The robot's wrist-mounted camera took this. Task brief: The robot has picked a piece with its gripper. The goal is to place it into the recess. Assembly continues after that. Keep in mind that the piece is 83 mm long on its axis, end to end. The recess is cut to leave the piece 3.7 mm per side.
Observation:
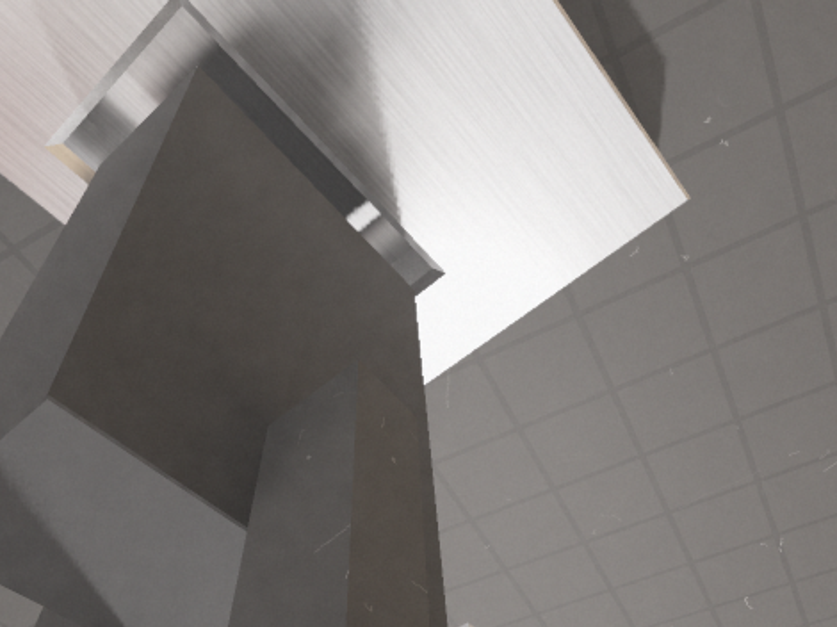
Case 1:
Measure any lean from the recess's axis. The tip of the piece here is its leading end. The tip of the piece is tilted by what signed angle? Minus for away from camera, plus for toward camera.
+2°
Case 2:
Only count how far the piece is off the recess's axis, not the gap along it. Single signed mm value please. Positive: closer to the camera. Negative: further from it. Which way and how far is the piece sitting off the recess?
-2
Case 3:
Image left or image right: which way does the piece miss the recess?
Image right
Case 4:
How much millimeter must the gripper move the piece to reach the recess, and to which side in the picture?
3 mm to the left
